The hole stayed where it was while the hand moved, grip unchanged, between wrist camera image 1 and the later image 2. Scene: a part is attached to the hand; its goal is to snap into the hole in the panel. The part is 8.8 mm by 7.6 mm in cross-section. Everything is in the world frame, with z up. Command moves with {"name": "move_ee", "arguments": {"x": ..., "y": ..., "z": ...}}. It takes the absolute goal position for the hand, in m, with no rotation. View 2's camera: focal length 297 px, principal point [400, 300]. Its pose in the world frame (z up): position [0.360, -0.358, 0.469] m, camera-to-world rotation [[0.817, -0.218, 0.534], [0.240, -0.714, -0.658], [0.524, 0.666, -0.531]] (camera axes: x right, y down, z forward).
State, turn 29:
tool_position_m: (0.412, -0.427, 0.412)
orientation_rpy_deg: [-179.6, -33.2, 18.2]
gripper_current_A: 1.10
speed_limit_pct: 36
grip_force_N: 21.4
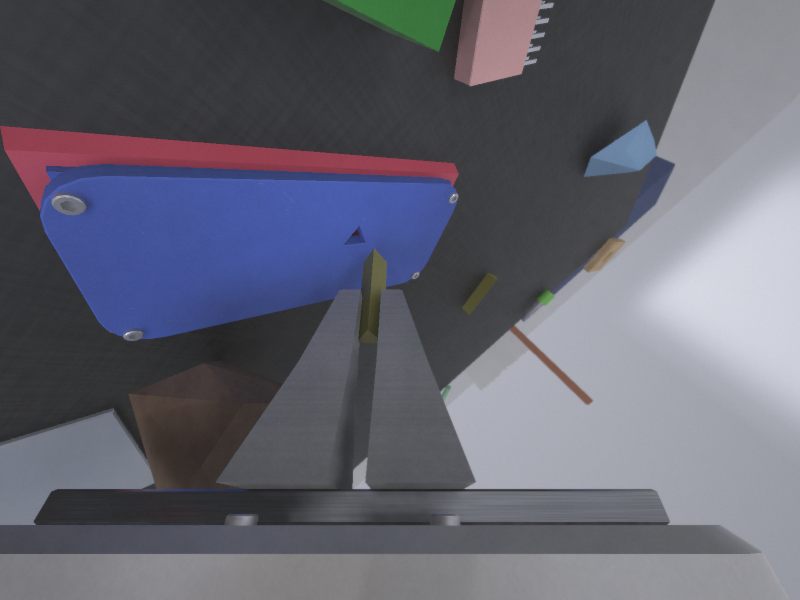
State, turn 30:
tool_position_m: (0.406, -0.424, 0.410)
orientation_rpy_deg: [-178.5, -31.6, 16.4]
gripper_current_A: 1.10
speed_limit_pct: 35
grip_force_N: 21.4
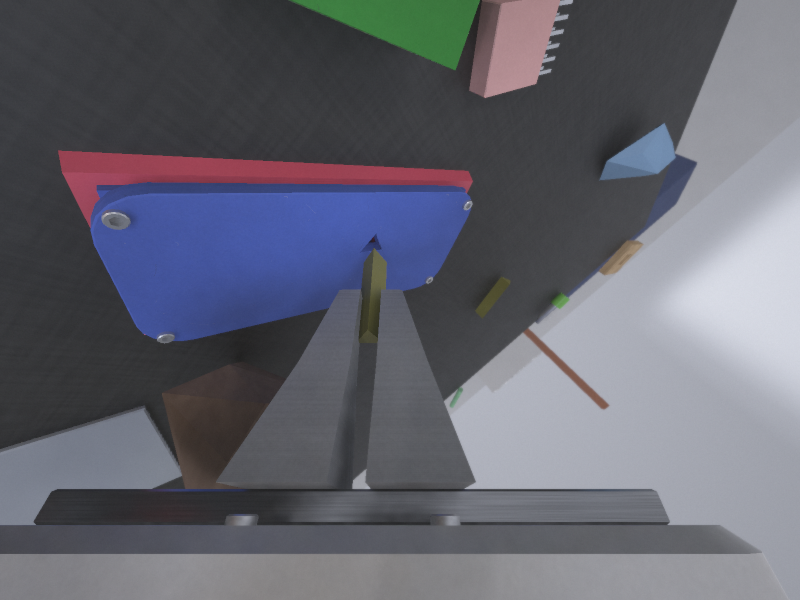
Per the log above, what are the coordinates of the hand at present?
(0.406, -0.424, 0.410)

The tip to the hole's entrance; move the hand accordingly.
{"name": "move_ee", "arguments": {"x": 0.407, "y": -0.421, "z": 0.406}}

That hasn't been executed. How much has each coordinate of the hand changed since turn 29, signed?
(-0.006, 0.003, -0.002)
